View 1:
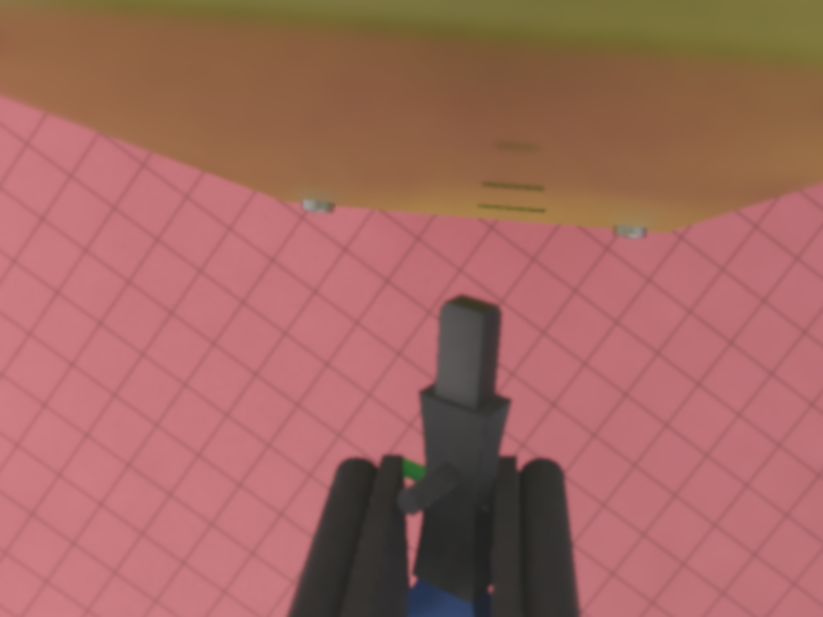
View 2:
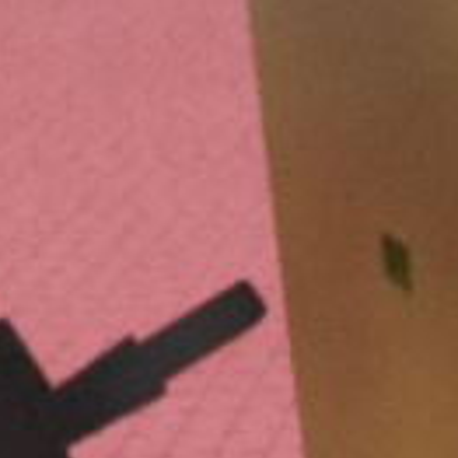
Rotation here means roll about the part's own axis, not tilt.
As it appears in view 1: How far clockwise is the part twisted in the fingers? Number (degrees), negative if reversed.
32

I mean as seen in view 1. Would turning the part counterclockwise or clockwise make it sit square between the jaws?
counterclockwise
